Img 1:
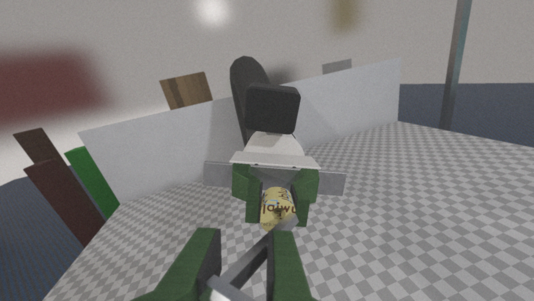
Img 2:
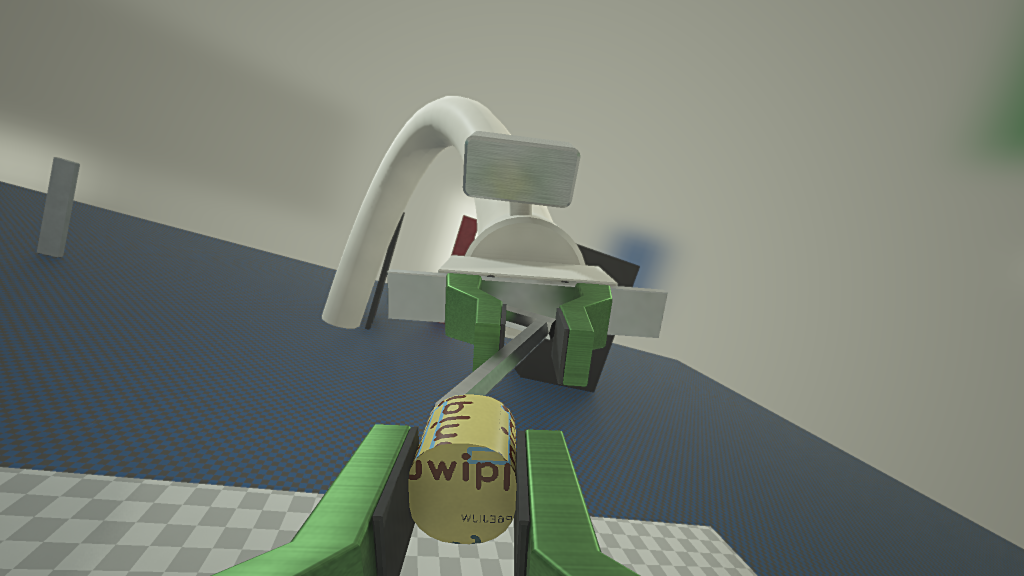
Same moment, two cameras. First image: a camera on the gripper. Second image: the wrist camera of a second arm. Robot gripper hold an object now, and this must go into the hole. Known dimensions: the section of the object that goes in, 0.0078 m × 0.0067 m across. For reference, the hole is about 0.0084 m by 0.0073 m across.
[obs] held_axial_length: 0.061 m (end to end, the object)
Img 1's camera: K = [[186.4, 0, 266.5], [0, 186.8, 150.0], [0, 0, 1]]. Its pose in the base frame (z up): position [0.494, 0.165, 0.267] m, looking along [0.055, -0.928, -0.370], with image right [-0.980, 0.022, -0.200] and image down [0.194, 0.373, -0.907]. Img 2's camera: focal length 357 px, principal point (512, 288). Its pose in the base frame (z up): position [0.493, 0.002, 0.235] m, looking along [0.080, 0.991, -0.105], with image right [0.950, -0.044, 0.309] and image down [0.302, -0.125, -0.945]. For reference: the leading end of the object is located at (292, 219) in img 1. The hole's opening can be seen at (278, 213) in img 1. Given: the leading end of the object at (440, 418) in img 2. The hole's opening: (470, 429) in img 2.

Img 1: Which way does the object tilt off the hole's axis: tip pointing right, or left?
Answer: Right
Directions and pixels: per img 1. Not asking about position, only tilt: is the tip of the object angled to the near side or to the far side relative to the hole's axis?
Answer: Far side
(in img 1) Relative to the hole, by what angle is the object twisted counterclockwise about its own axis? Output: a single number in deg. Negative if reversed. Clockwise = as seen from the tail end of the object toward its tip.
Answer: 2
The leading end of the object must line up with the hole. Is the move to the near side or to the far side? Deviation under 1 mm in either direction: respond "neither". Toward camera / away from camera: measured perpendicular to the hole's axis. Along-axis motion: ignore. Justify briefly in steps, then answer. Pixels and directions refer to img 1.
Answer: Img 1: tip at (292, 219), hole at (278, 213)
Img 2: tip at (440, 418), hole at (470, 429)
Let g be the gap along the axis, d the offset away from img 1's camera, and s the offset to the right in img 1
s ≈ 7.3 mm
In img 1 it looks 3.5 mm out along the axis: 0.54 g + 0.84 d - 0.05 s = 3.5
In img 2 it looks 1.4 mm out along the axis: 0.61 g - 0.79 d + 0.07 s = 1.4
Solving: g = 4.0 mm, d = 2.0 mm
=> Near side
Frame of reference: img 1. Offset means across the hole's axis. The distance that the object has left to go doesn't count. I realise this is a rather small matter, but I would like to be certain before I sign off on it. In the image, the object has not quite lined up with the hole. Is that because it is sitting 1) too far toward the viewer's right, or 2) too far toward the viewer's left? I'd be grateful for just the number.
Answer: 1
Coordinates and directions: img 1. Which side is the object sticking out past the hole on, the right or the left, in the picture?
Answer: right
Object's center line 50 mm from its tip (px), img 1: (233, 279)
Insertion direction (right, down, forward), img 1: [0.01, -0.24, 0.97]
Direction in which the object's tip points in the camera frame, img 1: [0.50, -0.07, 0.86]
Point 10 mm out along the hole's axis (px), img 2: (475, 404)
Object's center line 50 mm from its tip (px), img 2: (535, 334)
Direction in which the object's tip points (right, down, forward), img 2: [-0.50, 0.30, -0.81]
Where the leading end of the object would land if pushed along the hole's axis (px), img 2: (437, 429)
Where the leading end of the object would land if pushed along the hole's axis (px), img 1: (291, 214)
